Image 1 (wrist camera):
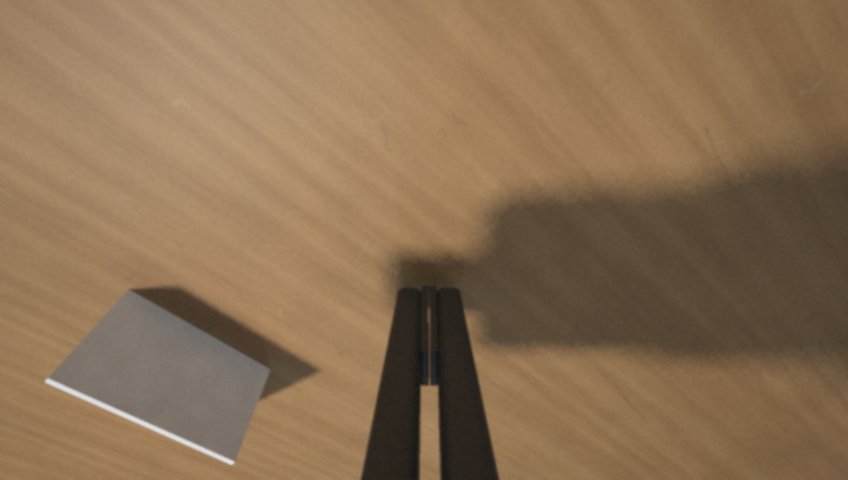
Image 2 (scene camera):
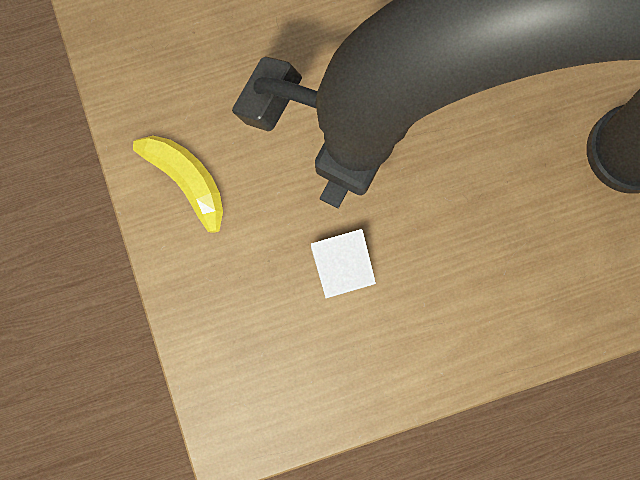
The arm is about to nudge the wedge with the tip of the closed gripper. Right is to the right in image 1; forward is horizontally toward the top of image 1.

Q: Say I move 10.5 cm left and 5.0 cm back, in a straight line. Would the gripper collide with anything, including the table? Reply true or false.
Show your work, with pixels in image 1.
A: Path of the gripper's tip: [428, 303] to [139, 405]
Height above the table: 0.5 cm to 0.6 cm
After 5.7 cm, a finger hits the wedge at [214, 453].
Answer: true
